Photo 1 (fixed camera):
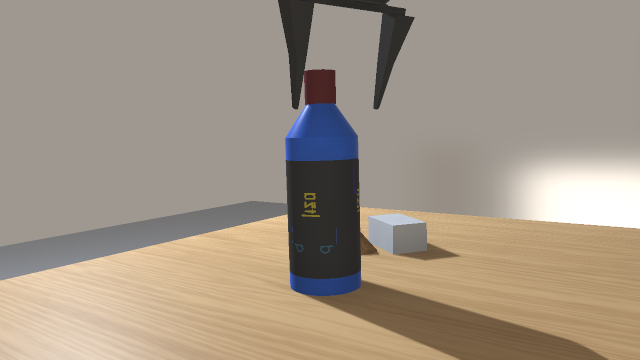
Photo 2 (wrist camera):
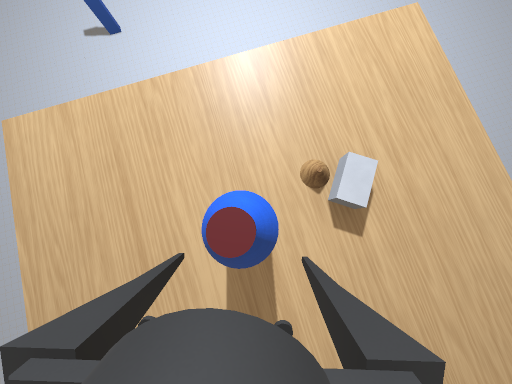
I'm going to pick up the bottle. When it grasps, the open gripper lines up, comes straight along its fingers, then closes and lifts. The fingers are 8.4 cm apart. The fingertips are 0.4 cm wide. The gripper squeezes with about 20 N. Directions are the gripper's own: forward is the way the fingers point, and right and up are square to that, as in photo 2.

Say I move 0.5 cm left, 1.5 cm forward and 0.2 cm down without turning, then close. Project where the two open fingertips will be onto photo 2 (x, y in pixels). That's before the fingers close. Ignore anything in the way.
(184, 248) and (290, 251)

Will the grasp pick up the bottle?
No

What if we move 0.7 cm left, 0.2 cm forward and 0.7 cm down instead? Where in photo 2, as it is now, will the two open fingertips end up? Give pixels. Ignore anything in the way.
(175, 263) and (290, 266)

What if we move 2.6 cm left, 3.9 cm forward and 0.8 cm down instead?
(172, 244) and (264, 246)
